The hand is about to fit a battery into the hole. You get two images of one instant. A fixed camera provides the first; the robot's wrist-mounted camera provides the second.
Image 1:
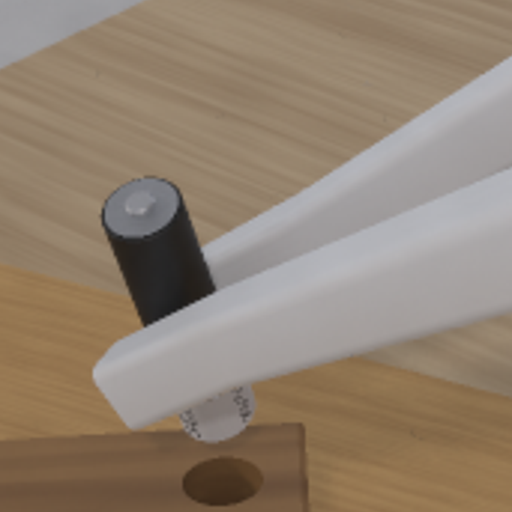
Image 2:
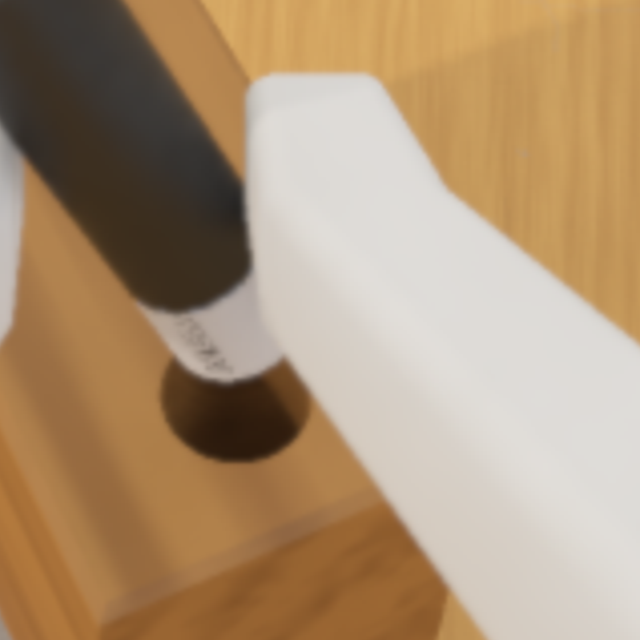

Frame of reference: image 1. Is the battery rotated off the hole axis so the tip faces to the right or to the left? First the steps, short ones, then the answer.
Tip at [218, 411]
30 mm back along its center line: [167, 276]
If it were straight, that would be at [208, 221]
The difference has a component of 43.1 px to the left
At about 7.73 px/mm, that's 43.1 / 7.73 = 5.6 mm
Its top leans asin(5.6 / 30) = 11° that way, so its tip points to the right
=> Right
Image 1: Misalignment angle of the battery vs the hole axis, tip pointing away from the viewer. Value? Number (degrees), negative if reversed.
19
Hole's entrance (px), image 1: [222, 481]
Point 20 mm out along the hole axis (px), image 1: [215, 359]
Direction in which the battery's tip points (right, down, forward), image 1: [0.15, 0.72, 0.68]
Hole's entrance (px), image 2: [236, 394]
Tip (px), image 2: [240, 315]
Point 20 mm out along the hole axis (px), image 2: [243, 252]
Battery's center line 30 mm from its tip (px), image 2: [69, 74]
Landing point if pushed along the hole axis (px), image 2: [236, 394]
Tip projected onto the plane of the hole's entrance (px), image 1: [222, 481]
